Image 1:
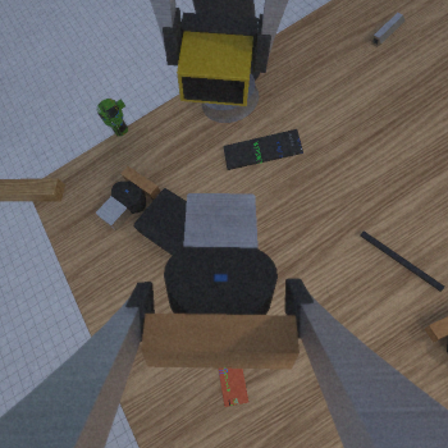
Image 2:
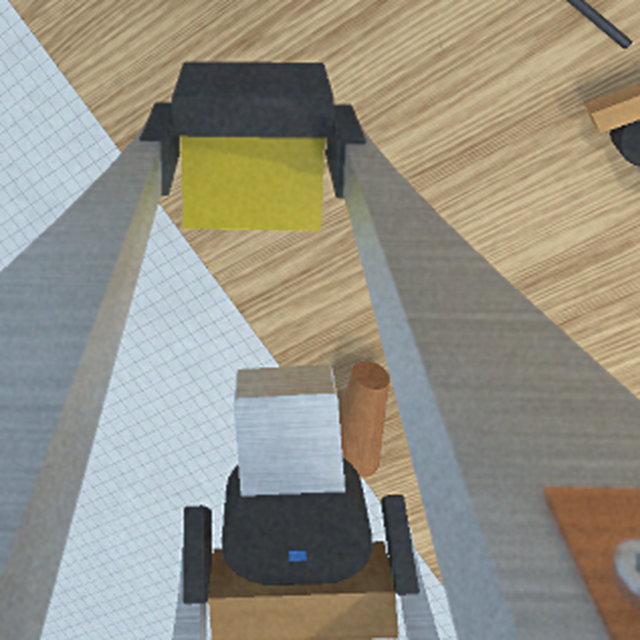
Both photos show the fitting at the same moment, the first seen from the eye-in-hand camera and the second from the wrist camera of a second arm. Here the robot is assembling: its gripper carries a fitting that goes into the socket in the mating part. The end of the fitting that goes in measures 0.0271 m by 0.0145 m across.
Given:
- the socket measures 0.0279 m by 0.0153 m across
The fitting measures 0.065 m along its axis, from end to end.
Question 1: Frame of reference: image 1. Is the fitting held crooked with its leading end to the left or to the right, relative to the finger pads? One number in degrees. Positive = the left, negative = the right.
-2

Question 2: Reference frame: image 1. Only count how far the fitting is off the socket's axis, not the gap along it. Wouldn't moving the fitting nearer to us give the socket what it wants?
Yes

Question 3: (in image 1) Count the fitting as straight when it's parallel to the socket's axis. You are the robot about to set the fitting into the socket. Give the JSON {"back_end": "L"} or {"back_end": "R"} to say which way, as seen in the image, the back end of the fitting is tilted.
{"back_end": "R"}

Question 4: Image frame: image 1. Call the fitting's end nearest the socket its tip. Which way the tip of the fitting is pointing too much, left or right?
It points too much to the left.

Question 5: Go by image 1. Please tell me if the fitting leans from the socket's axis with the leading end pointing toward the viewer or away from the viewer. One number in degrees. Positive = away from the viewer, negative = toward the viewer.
15

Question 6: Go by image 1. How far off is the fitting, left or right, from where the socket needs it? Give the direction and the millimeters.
9.2 mm right

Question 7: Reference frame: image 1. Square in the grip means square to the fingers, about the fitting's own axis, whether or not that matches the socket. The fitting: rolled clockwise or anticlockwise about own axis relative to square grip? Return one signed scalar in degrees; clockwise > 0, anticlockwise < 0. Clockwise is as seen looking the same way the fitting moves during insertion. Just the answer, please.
1
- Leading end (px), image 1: [220, 204]
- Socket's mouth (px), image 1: [213, 90]
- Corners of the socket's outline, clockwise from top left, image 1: [181, 76], [244, 81], [242, 104], [183, 99]
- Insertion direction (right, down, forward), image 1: [0.11, -0.93, 0.35]
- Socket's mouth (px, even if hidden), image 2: [252, 208]
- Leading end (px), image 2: [284, 380]
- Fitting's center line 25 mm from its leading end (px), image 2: [291, 470]
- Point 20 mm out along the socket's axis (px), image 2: [251, 278]
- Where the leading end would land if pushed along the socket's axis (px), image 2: [288, 202]
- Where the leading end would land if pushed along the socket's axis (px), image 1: [232, 96]
